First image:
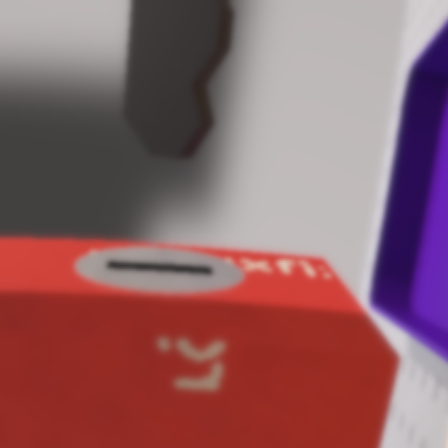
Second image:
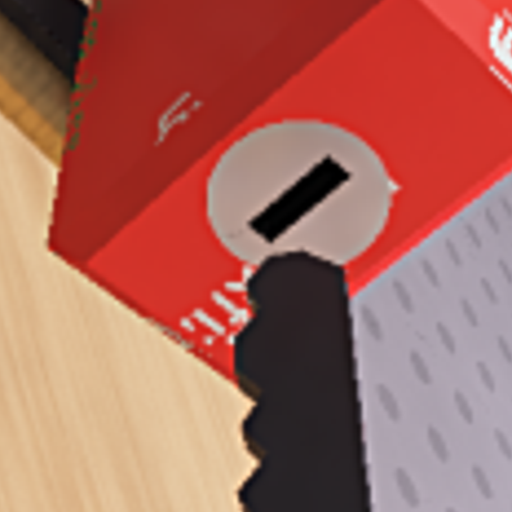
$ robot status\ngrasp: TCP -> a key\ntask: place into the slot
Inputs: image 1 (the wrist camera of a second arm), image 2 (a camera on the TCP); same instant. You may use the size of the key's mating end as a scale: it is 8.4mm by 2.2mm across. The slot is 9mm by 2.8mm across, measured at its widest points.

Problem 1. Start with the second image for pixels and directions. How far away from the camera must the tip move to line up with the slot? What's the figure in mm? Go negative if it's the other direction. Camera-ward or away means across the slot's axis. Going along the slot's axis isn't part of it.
1
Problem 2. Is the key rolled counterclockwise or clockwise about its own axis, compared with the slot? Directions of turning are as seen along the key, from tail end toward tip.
clockwise
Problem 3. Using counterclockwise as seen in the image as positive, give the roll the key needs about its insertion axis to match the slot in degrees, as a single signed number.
35
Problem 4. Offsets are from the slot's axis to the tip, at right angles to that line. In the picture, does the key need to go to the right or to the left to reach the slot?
It needs to go to the right.
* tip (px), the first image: [171, 156]
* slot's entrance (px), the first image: [159, 267]
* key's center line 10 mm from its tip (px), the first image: [181, 33]
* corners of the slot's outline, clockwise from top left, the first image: [107, 261], [211, 267], [213, 275], [105, 269]
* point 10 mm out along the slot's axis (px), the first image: [167, 151]
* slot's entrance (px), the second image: [298, 199]
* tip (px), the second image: [287, 264]
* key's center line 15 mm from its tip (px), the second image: [294, 398]
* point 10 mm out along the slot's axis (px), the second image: [303, 274]
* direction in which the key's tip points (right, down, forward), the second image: [-0.10, -0.69, 0.72]
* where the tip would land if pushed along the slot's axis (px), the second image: [284, 192]
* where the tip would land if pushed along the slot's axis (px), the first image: [163, 272]
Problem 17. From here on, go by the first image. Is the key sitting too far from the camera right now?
No
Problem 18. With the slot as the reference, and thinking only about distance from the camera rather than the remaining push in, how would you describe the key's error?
Closer to the camera than the target
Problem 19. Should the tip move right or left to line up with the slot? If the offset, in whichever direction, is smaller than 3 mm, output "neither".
neither
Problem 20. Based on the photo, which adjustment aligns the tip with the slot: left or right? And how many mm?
0 mm
